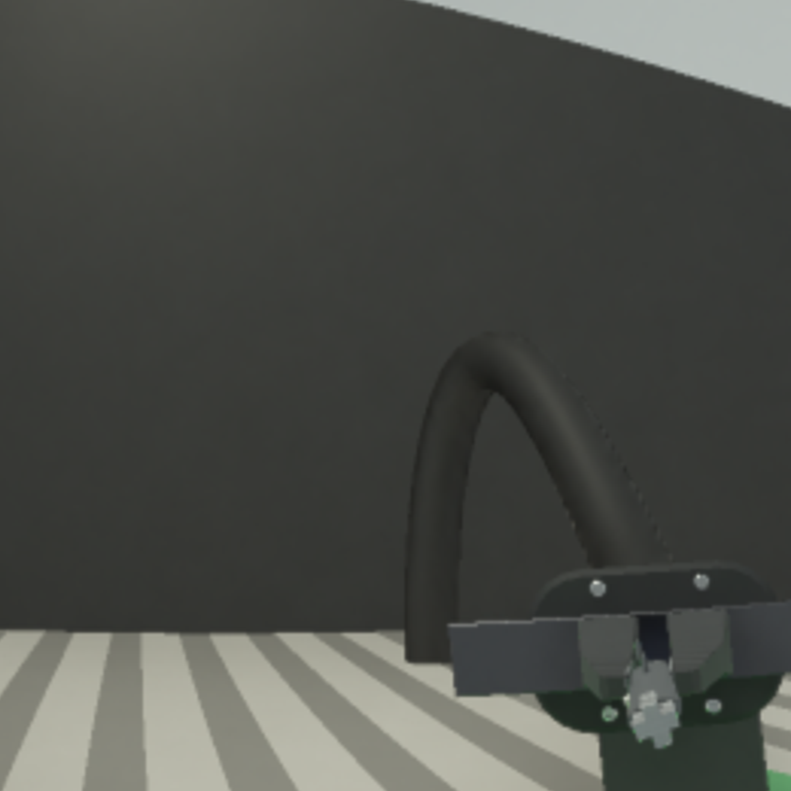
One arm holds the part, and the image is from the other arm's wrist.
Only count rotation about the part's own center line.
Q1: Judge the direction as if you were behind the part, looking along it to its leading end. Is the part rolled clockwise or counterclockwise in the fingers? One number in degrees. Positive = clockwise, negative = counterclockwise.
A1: 16
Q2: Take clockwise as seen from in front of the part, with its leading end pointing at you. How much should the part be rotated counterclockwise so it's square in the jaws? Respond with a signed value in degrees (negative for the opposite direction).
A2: -16
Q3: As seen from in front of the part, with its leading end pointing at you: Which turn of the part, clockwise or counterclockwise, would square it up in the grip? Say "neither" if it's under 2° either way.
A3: clockwise
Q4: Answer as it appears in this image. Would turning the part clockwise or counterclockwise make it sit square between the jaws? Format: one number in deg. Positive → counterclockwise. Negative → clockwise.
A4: -16
